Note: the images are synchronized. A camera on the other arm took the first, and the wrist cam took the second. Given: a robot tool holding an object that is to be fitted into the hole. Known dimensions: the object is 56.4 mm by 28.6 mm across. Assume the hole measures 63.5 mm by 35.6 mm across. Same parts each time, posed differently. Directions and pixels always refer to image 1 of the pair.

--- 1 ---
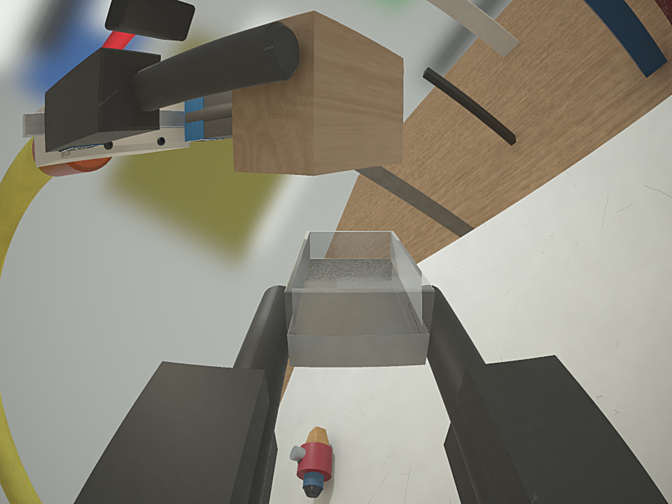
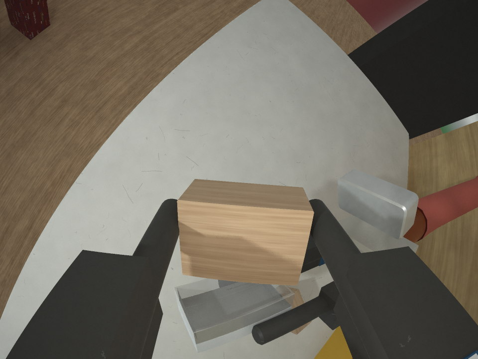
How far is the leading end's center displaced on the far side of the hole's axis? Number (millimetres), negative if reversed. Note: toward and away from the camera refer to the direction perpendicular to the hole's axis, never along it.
-0.6
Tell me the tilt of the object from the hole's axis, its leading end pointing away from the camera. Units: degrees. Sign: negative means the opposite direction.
3
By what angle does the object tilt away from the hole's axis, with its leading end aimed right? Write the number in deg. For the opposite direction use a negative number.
0
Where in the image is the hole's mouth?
(354,252)
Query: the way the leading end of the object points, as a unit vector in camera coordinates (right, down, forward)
[0.00, 0.94, 0.33]
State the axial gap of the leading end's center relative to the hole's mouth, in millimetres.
29.8

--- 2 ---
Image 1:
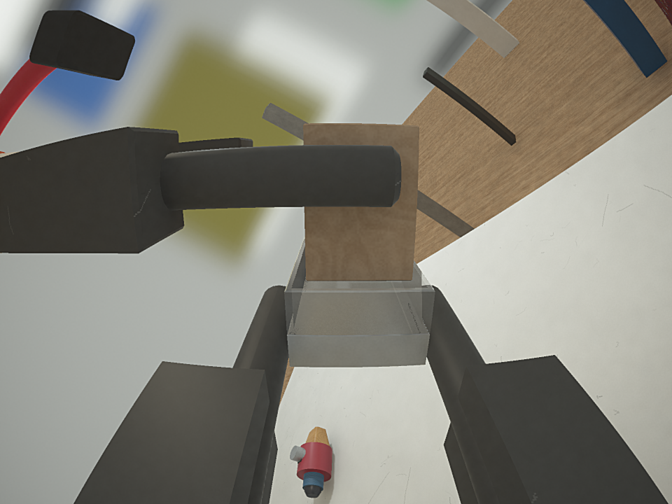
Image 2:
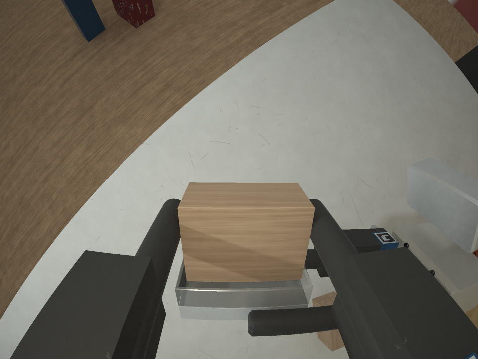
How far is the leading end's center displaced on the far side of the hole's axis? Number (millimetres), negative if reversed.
0.0
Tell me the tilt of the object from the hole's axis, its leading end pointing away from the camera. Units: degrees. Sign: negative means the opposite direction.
0
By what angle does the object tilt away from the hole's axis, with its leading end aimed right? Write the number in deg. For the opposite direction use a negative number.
0
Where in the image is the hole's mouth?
(354,252)
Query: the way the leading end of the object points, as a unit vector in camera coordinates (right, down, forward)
[0.00, 0.96, 0.29]
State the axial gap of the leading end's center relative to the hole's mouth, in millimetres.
0.5

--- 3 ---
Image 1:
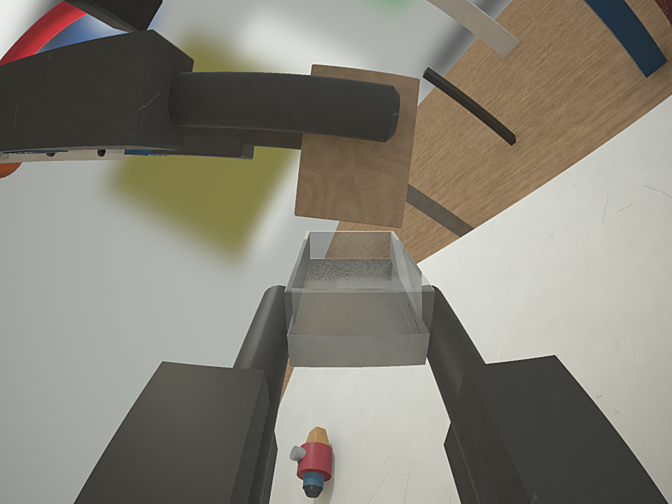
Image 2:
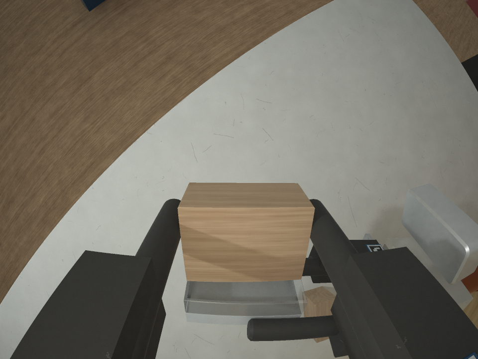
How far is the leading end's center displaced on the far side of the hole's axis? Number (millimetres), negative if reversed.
2.6
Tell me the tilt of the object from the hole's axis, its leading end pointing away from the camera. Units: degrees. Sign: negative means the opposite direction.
-4
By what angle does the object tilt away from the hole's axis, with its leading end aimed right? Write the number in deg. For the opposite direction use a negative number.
-7
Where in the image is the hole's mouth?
(354,252)
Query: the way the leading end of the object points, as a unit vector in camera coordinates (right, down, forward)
[-0.12, 0.97, 0.23]
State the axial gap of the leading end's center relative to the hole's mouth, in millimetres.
14.3

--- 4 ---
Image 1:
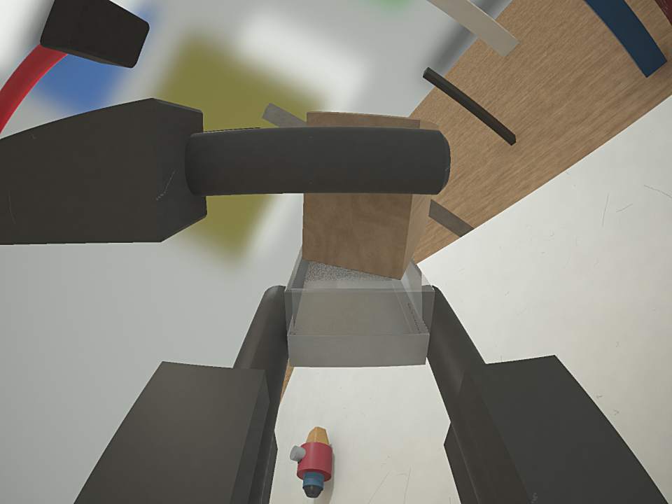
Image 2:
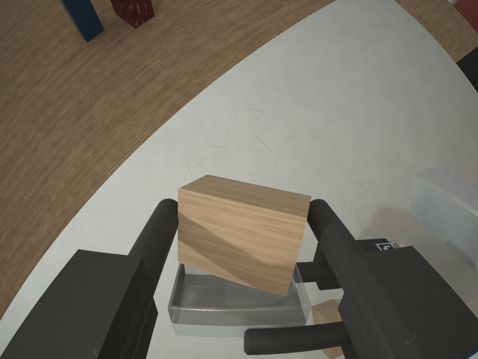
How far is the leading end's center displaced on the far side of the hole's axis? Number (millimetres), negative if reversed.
0.8
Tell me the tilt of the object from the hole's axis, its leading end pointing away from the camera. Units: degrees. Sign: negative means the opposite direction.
5
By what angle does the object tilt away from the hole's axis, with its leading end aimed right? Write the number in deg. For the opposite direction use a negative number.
-4
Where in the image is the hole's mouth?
(354,252)
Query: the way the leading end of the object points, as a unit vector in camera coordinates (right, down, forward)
[-0.06, 0.92, 0.38]
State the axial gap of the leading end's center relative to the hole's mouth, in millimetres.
4.9

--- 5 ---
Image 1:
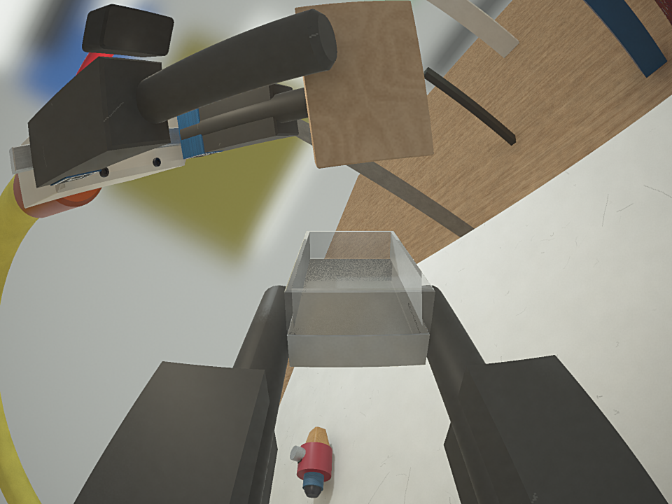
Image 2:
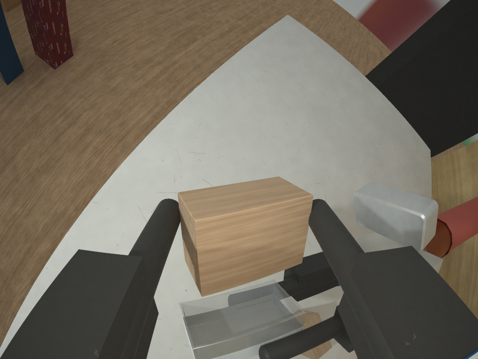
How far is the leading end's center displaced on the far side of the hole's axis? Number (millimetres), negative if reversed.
-3.5
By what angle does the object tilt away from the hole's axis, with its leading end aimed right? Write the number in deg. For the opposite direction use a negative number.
8
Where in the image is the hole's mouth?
(354,252)
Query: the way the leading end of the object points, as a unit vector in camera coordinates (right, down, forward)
[0.13, 0.95, 0.28]
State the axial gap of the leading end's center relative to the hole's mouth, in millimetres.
31.8

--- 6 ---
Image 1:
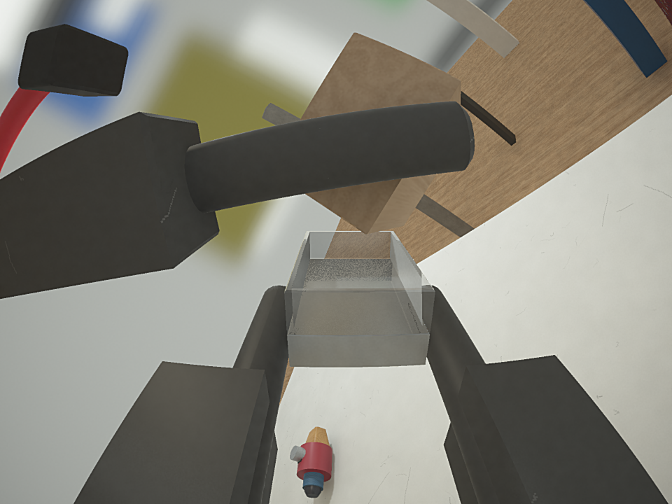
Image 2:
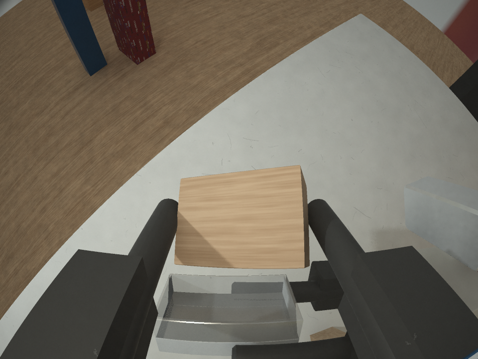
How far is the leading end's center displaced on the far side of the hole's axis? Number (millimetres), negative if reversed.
-8.1
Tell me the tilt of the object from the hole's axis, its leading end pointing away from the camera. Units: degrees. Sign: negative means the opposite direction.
0
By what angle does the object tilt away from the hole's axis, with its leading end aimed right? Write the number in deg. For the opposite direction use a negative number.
-30
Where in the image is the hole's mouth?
(354,252)
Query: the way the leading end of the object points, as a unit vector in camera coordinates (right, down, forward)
[-0.50, 0.82, 0.27]
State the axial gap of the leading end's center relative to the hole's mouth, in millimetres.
18.0
